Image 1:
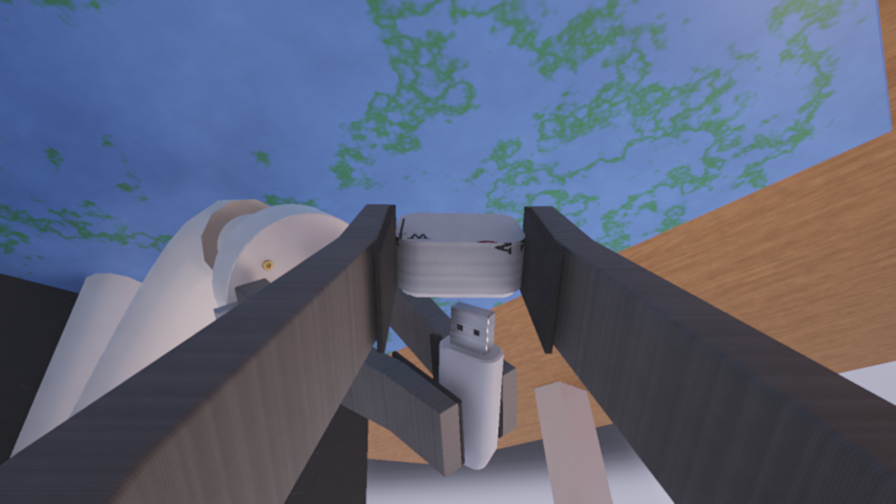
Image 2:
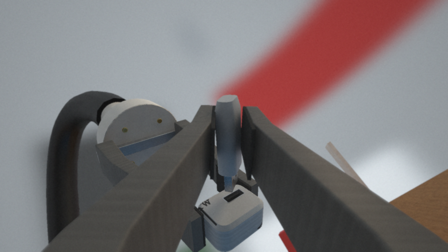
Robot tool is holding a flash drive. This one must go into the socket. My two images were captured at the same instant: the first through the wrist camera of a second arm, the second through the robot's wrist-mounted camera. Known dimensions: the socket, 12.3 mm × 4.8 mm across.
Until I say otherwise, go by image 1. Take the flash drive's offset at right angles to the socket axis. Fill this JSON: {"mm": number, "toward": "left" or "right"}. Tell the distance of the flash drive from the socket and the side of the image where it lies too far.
{"mm": 1, "toward": "left"}
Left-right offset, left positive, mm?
1 mm
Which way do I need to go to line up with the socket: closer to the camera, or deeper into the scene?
Deeper into the scene.
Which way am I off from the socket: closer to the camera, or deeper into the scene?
Closer to the camera.
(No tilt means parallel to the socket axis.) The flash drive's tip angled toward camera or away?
away
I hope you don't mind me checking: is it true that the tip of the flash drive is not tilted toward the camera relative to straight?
Yes
